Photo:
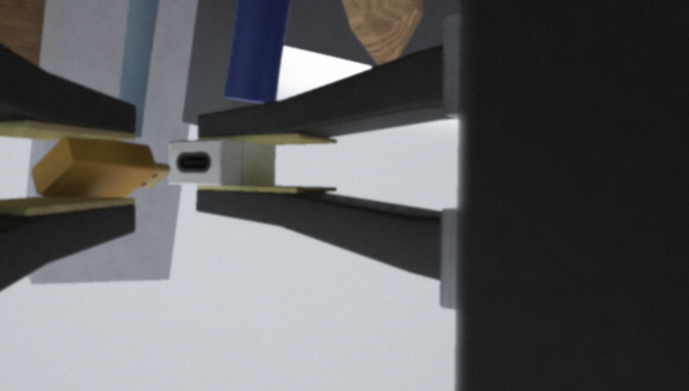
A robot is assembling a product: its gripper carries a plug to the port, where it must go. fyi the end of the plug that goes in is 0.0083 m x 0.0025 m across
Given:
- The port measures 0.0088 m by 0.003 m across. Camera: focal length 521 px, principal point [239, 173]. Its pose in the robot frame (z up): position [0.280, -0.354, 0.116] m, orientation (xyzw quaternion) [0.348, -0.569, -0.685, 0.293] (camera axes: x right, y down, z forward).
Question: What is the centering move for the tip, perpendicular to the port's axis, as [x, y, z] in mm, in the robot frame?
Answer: [-0.1, -1.3, -3.6]
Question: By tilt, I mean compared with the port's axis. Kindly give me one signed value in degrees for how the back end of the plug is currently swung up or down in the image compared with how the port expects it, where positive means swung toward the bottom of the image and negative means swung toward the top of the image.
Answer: -3°
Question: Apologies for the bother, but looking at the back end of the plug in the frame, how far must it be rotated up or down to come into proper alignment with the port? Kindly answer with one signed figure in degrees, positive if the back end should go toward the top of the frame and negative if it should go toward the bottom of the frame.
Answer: -3°
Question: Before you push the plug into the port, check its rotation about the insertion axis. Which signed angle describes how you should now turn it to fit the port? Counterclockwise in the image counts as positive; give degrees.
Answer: -31°
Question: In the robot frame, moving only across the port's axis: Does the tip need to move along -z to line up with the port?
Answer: Yes
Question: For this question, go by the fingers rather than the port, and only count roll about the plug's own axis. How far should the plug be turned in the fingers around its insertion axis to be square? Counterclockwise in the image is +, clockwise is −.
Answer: -31°
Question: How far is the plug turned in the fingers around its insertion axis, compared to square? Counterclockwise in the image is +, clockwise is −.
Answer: 31°
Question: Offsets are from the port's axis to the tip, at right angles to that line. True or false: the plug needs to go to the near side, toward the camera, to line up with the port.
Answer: True
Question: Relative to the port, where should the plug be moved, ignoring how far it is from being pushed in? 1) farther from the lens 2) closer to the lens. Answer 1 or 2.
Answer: 2
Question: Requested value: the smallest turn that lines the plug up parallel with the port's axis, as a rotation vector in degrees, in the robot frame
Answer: [0, -3, -2]
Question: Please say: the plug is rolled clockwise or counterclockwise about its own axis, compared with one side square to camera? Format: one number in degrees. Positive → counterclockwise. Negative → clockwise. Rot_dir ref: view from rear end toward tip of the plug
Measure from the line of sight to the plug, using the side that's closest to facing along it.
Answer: 34
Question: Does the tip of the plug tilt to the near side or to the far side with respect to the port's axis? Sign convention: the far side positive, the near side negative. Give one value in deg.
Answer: -1
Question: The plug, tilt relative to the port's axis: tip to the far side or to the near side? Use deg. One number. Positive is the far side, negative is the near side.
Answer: -1
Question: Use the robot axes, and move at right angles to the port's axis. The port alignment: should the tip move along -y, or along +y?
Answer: -y
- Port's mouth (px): [193, 162]
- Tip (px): [158, 176]
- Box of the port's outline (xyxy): [179, 155, 207, 168]
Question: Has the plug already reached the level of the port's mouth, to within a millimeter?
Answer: No
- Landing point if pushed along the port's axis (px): [186, 176]
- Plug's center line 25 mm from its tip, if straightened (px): [61, 174]
